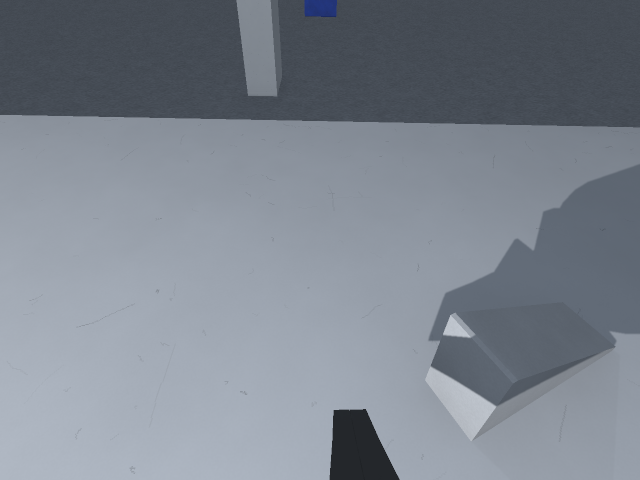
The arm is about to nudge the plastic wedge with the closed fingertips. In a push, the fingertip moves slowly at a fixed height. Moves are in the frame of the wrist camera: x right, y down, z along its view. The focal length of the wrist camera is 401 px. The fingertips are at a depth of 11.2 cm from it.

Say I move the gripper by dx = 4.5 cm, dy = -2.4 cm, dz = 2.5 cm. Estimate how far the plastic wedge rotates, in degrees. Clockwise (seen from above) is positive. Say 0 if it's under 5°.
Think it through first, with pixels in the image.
The push goes from (349, 427) to (476, 323).
In the image, it goes mostly right.
The center of mass is at (513, 357). Projected to the push's height, it's at (536, 323).
The push's line passes above the center of mass.
Pushing right, above the center of mass, turns it clockwise.
Answer: 10

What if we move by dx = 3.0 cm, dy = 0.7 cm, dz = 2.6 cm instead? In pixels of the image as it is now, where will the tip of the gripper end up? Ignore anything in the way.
(429, 412)

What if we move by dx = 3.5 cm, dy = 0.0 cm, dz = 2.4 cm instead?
(447, 394)

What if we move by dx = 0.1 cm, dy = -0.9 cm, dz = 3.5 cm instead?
(344, 356)

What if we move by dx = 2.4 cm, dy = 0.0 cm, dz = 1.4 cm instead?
(421, 405)

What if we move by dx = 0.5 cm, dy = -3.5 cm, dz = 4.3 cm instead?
(352, 284)

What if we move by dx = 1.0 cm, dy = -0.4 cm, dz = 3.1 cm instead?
(371, 376)
